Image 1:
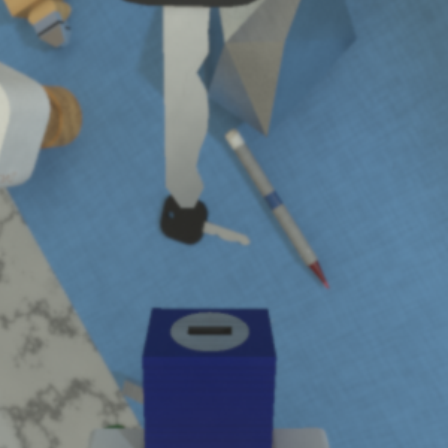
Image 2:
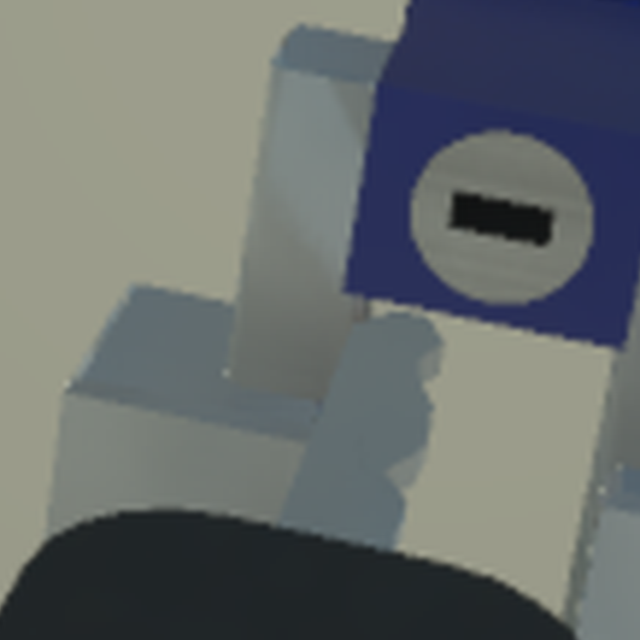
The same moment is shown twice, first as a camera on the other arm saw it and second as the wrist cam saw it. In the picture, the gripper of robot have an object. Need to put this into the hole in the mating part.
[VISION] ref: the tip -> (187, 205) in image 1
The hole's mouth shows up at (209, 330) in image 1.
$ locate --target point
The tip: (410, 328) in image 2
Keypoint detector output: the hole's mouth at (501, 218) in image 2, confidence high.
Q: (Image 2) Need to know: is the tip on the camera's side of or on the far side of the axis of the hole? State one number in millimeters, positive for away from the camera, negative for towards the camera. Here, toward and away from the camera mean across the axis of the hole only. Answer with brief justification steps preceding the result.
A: Image 2: tip at (410, 328), hole at (501, 218)
Image 1: tip at (187, 205), hole at (209, 330)
Let g be the gap along the axis, d the offset away from image 2's camera, and s the offset to the right in image 2
s ≈ -3.4 mm
In image 2 it looks 7.6 mm out along the axis: 0.39 g + 0.92 d + 0.02 s = 7.6
In image 1 it looks 17.8 mm out along the axis: 0.87 g - 0.48 d - 0.05 s = 17.8
Solving: g = 20.2 mm, d = -0.2 mm
=> -0.2
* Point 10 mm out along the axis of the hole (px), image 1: (210, 271)
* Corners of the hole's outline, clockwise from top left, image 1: (188, 326), (231, 326), (232, 335), (187, 335)
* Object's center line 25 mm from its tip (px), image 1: (187, 22)
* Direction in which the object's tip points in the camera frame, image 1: [-0.02, 0.94, 0.34]
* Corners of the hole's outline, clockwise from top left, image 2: (454, 189), (556, 209), (548, 247), (447, 227)
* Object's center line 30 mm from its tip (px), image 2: (320, 599)
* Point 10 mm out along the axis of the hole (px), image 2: (484, 279)
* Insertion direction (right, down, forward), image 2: [0.13, -0.26, 0.95]
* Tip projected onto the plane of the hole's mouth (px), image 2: (452, 200)
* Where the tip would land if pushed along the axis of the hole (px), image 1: (188, 328)
